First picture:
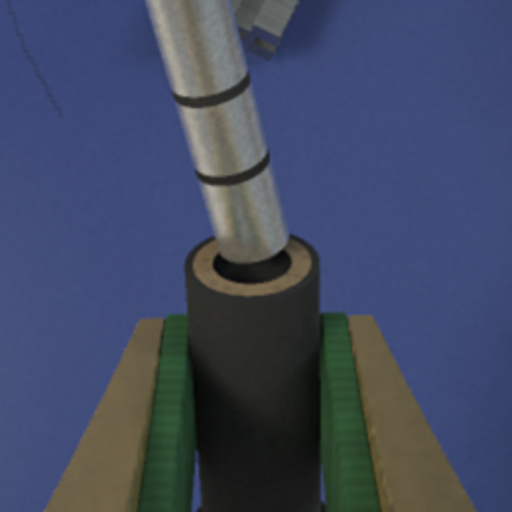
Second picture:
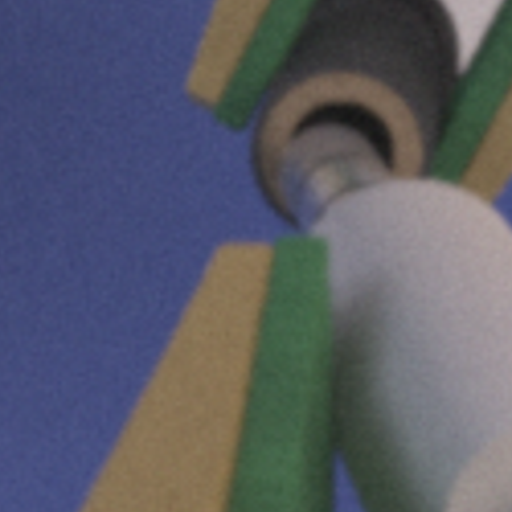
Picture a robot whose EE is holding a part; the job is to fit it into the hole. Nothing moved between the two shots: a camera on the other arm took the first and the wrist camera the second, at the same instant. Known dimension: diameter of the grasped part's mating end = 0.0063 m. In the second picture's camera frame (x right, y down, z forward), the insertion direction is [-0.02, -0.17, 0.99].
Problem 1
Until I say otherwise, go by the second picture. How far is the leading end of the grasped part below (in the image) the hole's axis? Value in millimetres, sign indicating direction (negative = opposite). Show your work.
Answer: Tip at x=326, y=170, hole at x=341, y=152
Gap along the axis ≈ 0.5 mm
Pushed straight in, it lands at x=326, y=168
Its miss has a component of 16.2 px down in the image
Scale that way ≈ 15.22 px/mm
Offset = 16.2 / 15.22 = 1.1 mm
Answer: 1.1
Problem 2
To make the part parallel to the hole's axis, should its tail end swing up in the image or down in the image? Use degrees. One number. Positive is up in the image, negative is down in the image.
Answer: 1
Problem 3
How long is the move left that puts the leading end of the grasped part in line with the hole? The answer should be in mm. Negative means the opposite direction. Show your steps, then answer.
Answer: Tip at x=326, y=170, hole at x=341, y=152
Gap along the axis ≈ 0.5 mm
Pushed straight in, it lands at x=326, y=168
Its miss has a component of 15.2 px left
Scale that way ≈ 15.58 px/mm
Offset = 15.2 / 15.58 = 1.0 mm
Answer: -1.0
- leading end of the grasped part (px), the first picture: x=256, y=248
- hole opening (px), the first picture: x=252, y=262
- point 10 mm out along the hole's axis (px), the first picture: x=248, y=160
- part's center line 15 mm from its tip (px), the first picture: x=216, y=103
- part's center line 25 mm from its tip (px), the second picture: x=391, y=274
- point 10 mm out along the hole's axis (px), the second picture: x=332, y=187
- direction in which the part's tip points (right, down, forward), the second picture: [-0.22, -0.18, 0.96]
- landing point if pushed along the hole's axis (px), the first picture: x=256, y=254
